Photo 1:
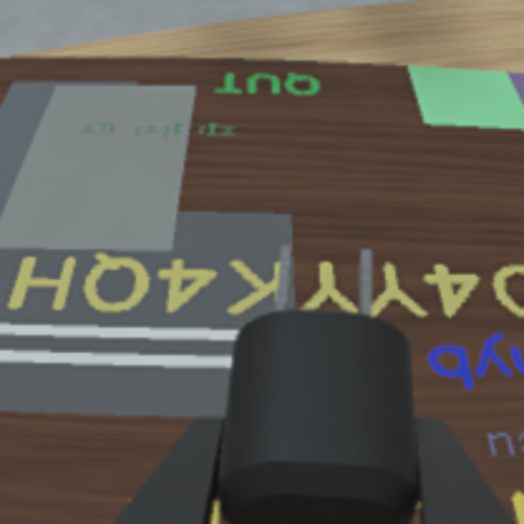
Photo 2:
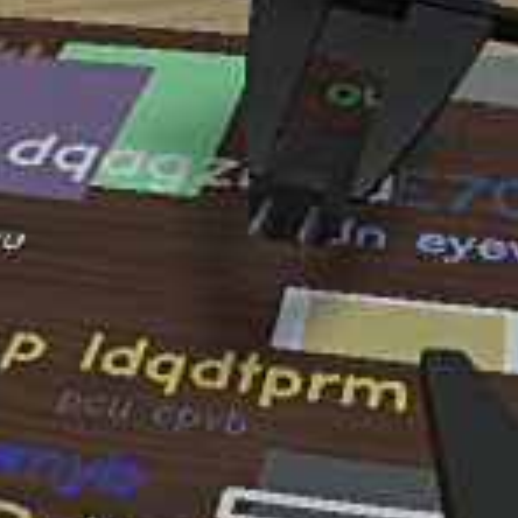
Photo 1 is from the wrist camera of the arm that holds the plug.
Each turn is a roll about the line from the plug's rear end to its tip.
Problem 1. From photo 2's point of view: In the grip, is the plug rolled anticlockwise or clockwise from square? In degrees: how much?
anticlockwise, 5°
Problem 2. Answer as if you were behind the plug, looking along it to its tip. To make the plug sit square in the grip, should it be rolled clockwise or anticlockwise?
anticlockwise
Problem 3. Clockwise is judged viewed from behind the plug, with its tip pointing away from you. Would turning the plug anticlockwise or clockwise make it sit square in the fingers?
anticlockwise
